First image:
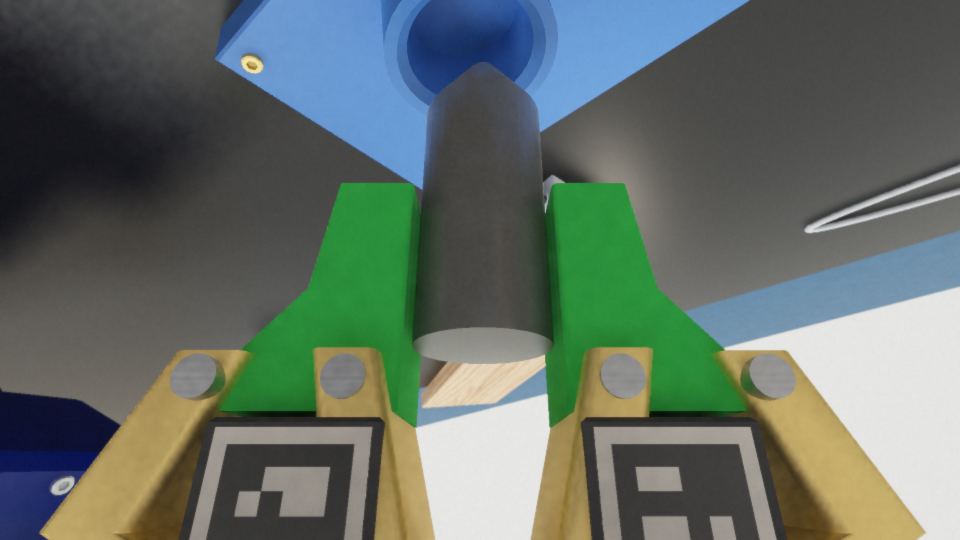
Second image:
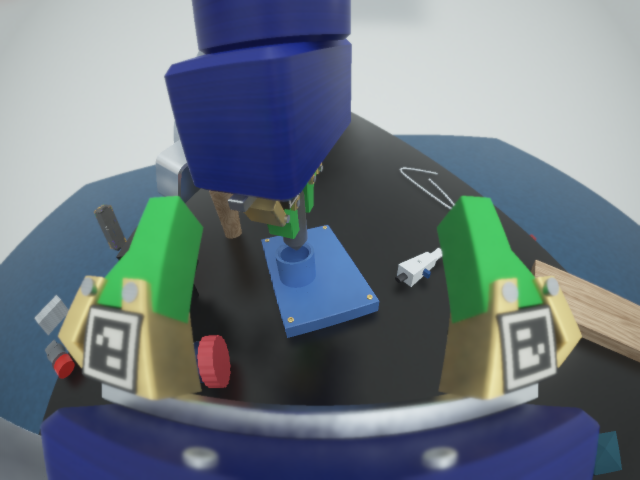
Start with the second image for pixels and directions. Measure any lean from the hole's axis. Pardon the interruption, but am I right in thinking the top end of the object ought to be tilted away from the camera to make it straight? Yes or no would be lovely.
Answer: Yes
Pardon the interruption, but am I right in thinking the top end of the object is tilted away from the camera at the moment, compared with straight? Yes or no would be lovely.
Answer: No
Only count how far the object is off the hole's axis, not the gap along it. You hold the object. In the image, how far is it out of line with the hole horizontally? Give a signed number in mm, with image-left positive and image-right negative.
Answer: -2 mm
